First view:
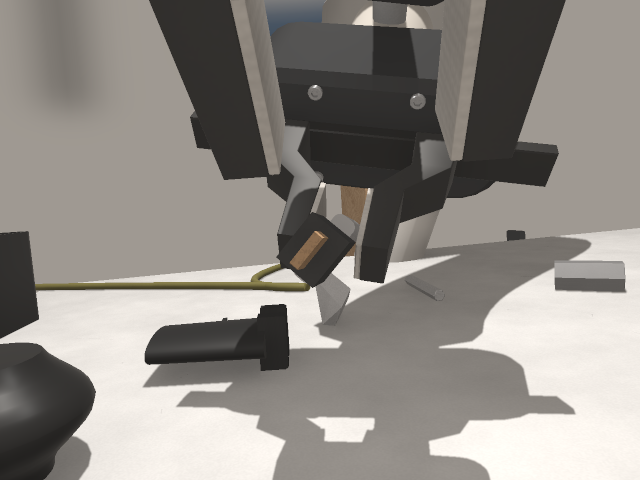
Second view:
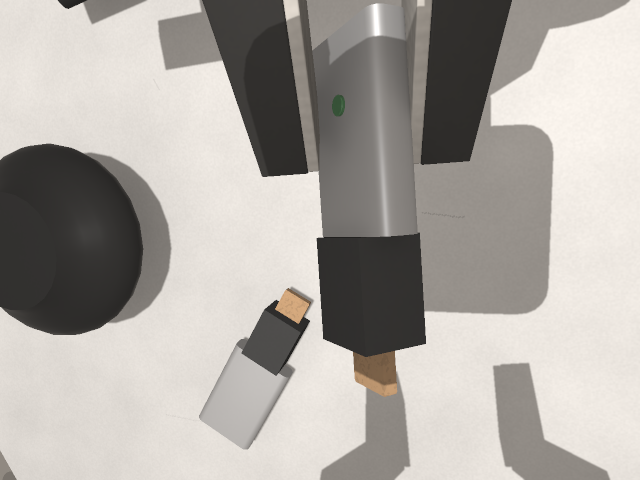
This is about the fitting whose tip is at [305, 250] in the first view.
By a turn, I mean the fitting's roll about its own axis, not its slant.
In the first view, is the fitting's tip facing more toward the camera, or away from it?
toward

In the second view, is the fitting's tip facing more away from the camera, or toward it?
away

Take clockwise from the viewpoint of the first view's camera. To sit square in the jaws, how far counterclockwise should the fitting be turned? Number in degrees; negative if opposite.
31

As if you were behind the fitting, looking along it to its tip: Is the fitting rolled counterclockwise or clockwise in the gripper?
counterclockwise

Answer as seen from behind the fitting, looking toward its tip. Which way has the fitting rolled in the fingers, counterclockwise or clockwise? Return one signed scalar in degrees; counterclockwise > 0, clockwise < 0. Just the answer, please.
31

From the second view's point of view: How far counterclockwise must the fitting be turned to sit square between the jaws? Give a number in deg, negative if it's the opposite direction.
-31
